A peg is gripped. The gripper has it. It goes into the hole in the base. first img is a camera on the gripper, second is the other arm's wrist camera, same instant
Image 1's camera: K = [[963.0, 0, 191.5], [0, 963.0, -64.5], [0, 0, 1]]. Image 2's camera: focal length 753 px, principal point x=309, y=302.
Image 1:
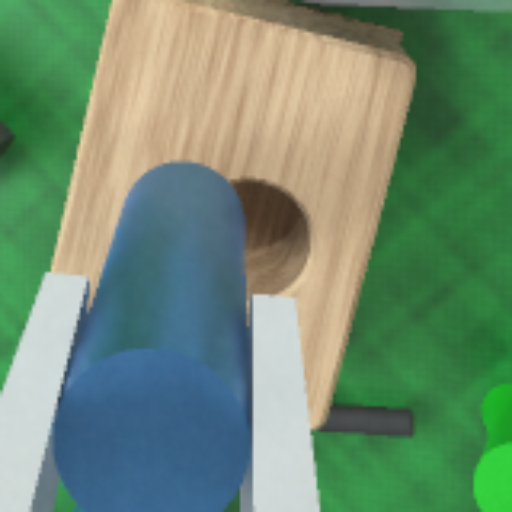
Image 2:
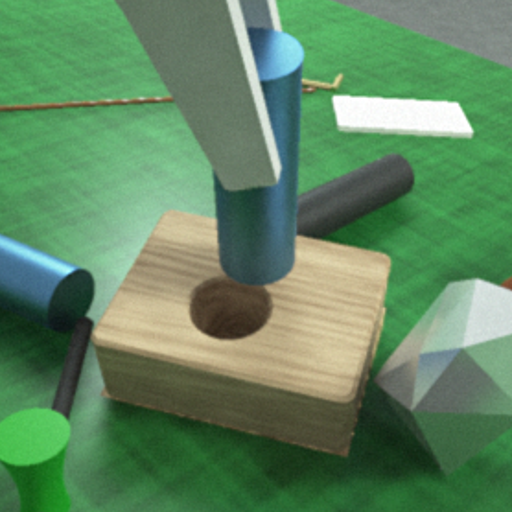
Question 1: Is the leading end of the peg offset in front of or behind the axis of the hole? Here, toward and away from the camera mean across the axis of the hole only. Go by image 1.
in front
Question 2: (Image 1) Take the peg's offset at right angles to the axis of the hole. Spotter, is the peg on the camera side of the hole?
Yes
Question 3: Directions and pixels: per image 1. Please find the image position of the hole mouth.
x=249, y=243
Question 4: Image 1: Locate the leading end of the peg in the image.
x=182, y=221
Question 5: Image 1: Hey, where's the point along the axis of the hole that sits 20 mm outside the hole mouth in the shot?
x=248, y=286
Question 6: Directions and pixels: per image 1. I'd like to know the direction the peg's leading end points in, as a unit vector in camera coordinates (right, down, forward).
[0.04, -0.08, 1.00]
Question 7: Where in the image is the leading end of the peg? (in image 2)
x=257, y=257
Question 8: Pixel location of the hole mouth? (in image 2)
x=229, y=306
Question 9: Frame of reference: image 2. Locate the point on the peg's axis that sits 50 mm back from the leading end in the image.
x=255, y=127
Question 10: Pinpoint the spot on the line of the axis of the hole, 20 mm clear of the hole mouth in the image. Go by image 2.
x=226, y=261
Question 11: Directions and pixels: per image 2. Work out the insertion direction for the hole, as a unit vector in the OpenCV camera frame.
[-0.04, 0.66, 0.75]
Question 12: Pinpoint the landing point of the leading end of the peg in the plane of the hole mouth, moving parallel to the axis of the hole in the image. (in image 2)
x=257, y=277
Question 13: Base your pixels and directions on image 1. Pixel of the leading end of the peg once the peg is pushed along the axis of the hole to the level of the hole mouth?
x=185, y=204
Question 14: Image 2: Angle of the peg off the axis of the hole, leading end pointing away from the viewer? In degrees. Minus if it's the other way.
1
